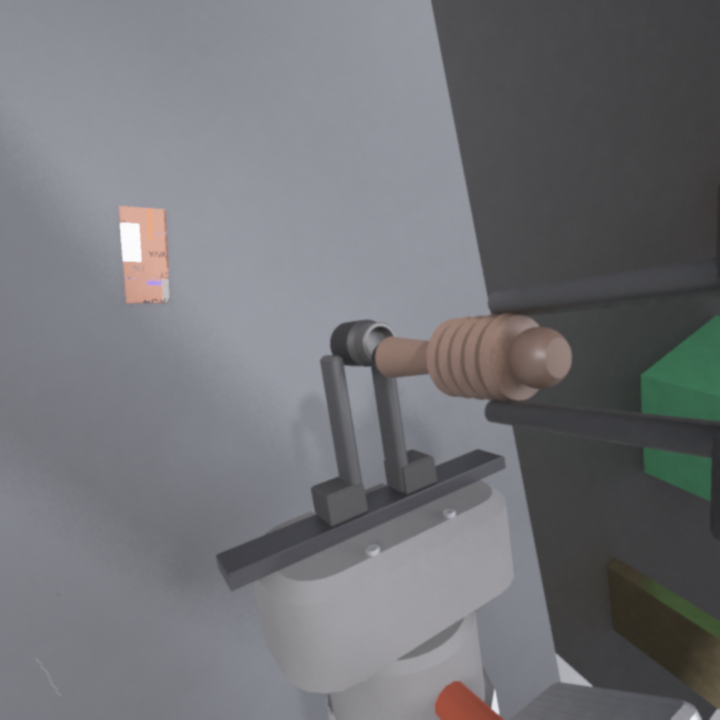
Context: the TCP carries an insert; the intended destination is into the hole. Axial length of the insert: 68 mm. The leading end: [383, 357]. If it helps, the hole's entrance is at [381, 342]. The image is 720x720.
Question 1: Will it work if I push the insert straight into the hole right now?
Not yet. Move the insert 5.0 mm up in the image. Then guide it straight in.
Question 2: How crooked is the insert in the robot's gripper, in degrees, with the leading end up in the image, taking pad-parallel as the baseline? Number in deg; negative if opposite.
0
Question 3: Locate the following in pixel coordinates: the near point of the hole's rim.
[366, 342]
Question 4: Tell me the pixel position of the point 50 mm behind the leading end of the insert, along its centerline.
[494, 357]
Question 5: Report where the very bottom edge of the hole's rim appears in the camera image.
[381, 359]
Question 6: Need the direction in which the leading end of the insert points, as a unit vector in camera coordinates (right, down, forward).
[-0.50, -0.01, 0.87]
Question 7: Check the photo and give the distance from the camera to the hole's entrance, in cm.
15.9 cm
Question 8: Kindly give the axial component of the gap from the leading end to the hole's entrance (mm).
0.7 mm
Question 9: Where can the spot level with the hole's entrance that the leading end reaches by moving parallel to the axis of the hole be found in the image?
[382, 357]
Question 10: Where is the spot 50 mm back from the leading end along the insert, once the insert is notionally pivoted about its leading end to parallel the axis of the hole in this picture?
[494, 357]
